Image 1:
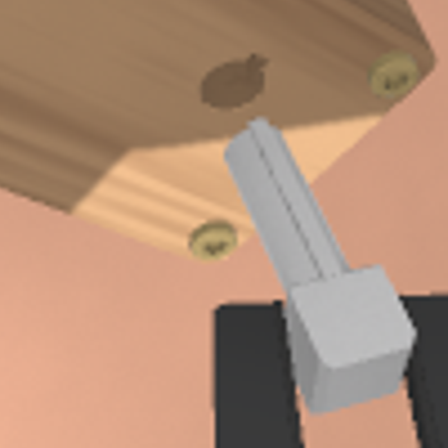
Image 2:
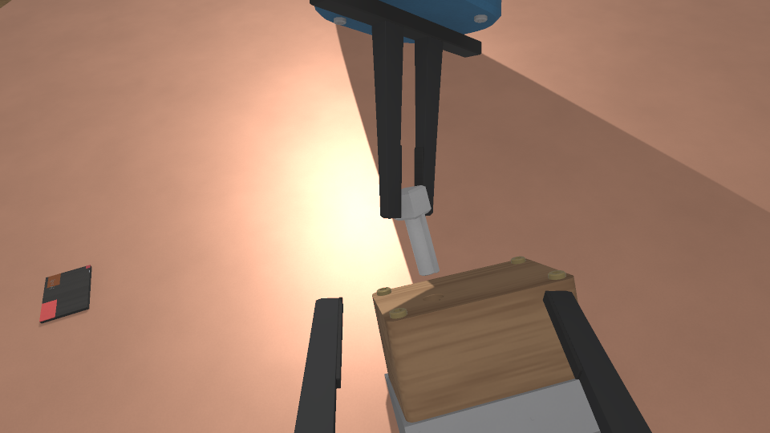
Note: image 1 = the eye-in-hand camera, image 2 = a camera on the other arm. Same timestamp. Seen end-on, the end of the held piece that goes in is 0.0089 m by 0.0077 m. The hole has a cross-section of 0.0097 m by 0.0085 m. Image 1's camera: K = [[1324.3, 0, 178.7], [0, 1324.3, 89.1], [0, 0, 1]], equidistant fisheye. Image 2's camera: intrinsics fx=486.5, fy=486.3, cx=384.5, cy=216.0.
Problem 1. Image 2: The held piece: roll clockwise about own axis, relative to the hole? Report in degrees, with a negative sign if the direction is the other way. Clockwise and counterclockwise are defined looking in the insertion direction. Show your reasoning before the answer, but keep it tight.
Across its leading end, its midline runs from [420, 272] to [437, 272]
Matched to the hole, that would run from [425, 269] to [431, 275]
So it's rolled about 39° anticlockwise
Answer: -39
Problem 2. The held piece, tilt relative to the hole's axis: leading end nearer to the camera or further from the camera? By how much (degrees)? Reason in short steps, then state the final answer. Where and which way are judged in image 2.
If it were straight, the held piece would be seen about 77° from end-on
It's seen about 72° from end-on
Its rear end leans 77 - 72 = 5° nearer to the camera, so its leading end points further from the camera
Answer: Further, 5 degrees
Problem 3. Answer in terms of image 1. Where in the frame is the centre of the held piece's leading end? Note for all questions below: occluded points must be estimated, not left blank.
[253, 146]
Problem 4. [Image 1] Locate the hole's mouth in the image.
[233, 86]
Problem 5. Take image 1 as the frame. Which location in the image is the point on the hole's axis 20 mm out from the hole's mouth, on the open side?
[272, 204]
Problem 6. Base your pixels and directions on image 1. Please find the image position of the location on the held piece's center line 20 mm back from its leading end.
[313, 272]
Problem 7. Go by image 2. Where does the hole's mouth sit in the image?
[433, 297]
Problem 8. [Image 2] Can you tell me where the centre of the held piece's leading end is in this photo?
[428, 272]
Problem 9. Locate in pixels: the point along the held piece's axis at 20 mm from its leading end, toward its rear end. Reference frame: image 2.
[416, 225]
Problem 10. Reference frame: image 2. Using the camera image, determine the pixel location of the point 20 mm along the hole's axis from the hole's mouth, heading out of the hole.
[424, 250]
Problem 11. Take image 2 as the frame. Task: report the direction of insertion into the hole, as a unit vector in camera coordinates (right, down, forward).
[0.19, 0.98, 0.10]
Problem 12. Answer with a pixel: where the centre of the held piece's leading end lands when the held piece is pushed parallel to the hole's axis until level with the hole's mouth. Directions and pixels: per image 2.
[433, 297]
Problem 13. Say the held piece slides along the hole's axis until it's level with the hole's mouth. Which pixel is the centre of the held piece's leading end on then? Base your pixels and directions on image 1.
[233, 86]
